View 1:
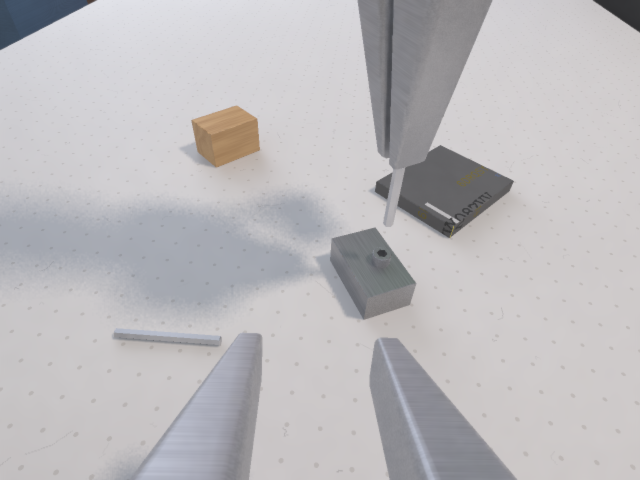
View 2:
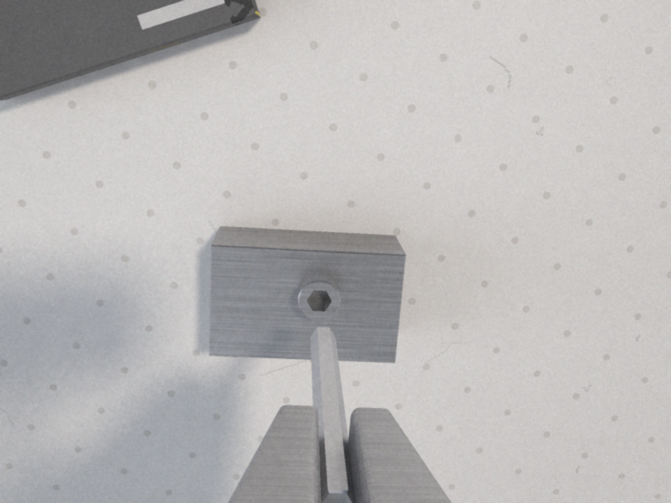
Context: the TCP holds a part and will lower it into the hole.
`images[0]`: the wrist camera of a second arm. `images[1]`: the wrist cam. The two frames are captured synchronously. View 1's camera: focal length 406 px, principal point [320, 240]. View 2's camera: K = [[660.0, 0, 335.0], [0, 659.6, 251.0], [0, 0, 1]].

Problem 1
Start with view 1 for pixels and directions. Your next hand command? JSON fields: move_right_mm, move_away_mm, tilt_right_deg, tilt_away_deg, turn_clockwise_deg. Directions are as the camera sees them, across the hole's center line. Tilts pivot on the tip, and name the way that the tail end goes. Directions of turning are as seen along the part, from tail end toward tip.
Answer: {"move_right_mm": -0.1, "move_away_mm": 0.2, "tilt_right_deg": 0, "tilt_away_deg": 0, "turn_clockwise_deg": 0}
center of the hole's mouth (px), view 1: [382, 253]
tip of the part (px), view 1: [388, 224]
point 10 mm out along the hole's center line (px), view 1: [384, 241]
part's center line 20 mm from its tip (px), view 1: [393, 196]
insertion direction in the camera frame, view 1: [-0.03, 0.72, 0.69]
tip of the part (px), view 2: [322, 336]
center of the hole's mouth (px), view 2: [319, 300]
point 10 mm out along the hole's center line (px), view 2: [320, 314]
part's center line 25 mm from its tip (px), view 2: [327, 387]
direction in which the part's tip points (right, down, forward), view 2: [-0.05, -0.28, 0.96]
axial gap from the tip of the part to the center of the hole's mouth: 23.8 mm
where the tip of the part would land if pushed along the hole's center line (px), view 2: [319, 301]
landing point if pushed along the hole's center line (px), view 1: [382, 253]
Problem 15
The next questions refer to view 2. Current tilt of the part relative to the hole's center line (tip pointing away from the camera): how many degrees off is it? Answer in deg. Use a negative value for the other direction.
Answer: 0
